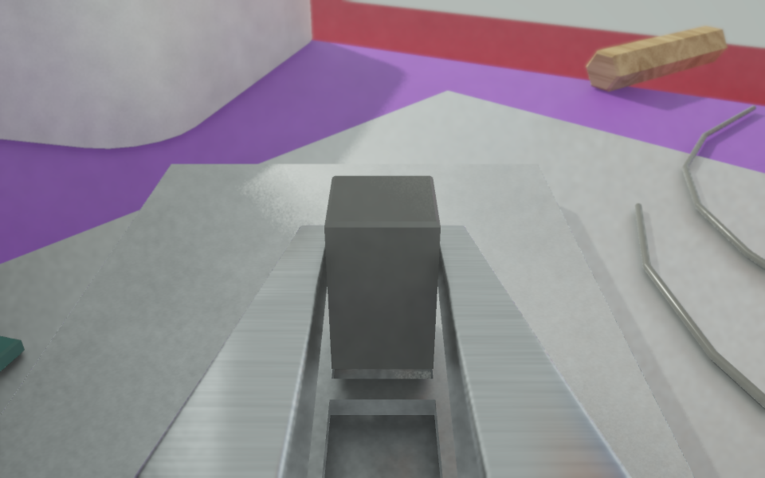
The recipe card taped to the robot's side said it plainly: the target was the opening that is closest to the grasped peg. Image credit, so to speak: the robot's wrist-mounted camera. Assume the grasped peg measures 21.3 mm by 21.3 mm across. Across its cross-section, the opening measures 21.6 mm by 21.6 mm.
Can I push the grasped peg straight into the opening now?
Yes. It's lined up and straight, so guide it straight in.
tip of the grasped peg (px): [382, 339]
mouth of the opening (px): [382, 345]
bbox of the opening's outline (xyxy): [331, 316, 433, 378]
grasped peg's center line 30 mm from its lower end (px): [382, 222]
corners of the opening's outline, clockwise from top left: [337, 316], [427, 316], [433, 378], [331, 378]
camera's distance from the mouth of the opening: 14.8 cm
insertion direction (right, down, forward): [0.00, 0.86, 0.51]
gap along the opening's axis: 2 mm
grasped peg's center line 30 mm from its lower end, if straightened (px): [382, 222]
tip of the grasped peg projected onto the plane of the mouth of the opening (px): [382, 345]
